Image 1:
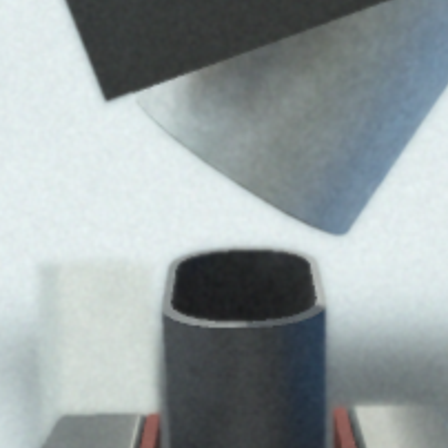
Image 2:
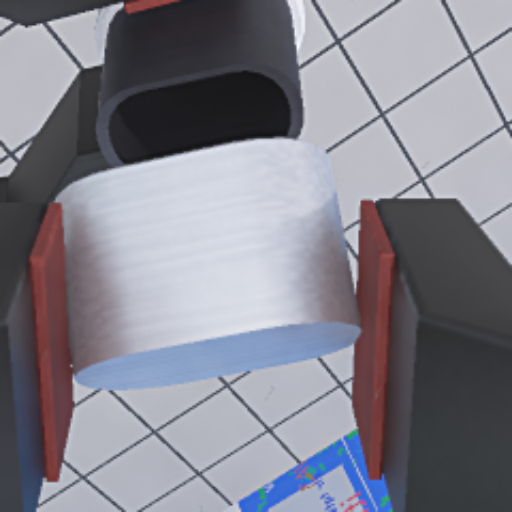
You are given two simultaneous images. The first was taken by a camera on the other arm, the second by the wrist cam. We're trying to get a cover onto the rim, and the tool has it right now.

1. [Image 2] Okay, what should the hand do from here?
Tilt the cover's rear end 9° left and 33° closer to the camera, pivoting on its leading end. Shift the cover 0.9 mm right. Then slide it straight on.
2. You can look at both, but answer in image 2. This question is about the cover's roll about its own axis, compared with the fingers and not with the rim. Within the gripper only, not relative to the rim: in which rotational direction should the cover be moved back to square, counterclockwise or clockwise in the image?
Clockwise
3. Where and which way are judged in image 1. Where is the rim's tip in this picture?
(243, 282)
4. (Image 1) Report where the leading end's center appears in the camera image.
(240, 150)
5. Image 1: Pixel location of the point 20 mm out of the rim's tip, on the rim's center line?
(237, 37)
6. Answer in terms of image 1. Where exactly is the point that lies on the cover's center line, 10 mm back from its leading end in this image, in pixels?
(308, 40)
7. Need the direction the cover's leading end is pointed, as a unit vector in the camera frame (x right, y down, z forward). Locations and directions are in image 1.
[-0.53, 0.76, 0.37]
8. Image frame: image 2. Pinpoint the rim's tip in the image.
(199, 125)
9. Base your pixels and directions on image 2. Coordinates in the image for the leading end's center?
(191, 185)
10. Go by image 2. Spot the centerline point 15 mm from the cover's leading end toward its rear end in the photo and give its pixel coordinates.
(212, 317)
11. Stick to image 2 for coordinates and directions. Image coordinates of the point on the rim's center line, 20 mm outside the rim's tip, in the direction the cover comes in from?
(199, 233)
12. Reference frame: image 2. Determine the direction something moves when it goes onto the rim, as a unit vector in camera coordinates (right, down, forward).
[0.01, -0.66, 0.76]
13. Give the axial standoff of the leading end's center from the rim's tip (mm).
11.4 mm
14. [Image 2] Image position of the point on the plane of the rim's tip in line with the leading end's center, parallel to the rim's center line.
(192, 127)
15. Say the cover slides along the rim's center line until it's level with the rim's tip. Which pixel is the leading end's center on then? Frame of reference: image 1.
(243, 285)
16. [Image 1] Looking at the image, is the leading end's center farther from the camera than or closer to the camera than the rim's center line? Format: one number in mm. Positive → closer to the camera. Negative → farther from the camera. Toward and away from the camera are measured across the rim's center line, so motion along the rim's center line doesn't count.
0.9
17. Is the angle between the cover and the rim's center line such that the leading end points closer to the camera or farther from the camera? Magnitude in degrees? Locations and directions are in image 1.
closer, 1°
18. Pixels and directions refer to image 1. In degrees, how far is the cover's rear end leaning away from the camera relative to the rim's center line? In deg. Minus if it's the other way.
1
